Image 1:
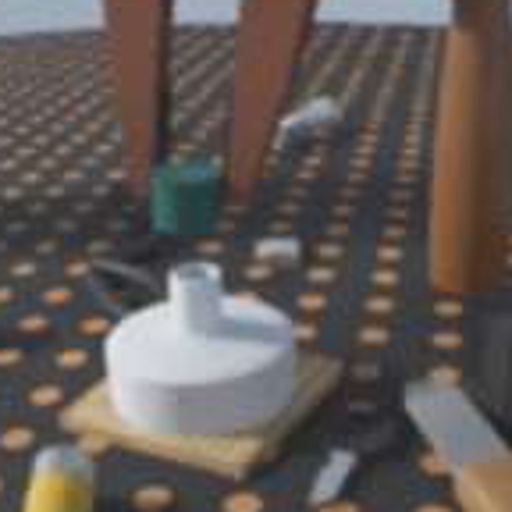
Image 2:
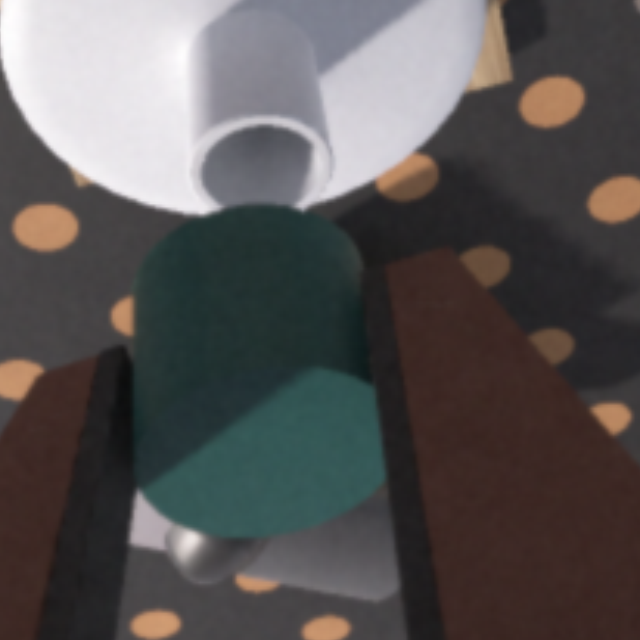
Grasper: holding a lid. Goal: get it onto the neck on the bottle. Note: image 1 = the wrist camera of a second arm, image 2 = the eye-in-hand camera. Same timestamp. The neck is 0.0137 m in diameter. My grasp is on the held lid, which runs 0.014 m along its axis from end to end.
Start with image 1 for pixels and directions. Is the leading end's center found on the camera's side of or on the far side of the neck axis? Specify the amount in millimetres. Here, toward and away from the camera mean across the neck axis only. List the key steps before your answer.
Image 1: leading end at (190, 220), neck at (194, 273)
Image 2: leading end at (248, 285), neck at (261, 170)
Let g be the gap along the axis, d the offset away from image 1's camera, and s the offset to the right in image 1
s ≈ 0.0 mm
In image 1 it looks 14.1 mm out along the axis: 0.92 g + 0.39 d = 14.1
In image 2 it looks 8.6 mm out along the axis: 0.71 g - 0.51 d - 0.49 s = 8.6
Solving: g = 14.1 mm, d = 2.8 mm
Answer: far side, 2.8 mm
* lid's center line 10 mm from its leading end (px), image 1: (189, 185)
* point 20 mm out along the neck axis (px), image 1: (189, 203)
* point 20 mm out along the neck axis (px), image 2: (281, 365)
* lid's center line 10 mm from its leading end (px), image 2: (262, 401)
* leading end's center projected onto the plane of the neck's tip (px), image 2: (237, 157)
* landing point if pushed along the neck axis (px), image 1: (194, 269)
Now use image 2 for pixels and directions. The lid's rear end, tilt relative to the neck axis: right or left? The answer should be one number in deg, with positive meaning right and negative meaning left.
2
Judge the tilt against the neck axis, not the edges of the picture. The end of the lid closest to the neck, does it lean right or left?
It leans left.
